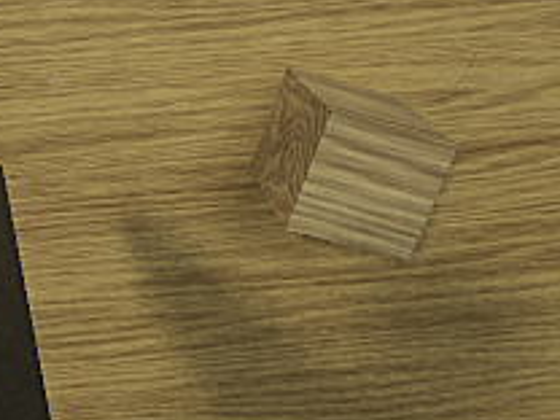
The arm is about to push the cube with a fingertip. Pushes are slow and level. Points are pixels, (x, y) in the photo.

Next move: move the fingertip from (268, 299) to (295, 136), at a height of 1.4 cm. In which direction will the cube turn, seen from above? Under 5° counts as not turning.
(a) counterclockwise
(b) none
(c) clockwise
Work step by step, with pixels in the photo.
In the photo, it goes mostly up.
The center of mass is at (343, 157). Projected to the push's height, it's at (338, 151).
The push's line passes left of the center of mass.
Pushing up, left of the center of mass, turns it clockwise.
Answer: c
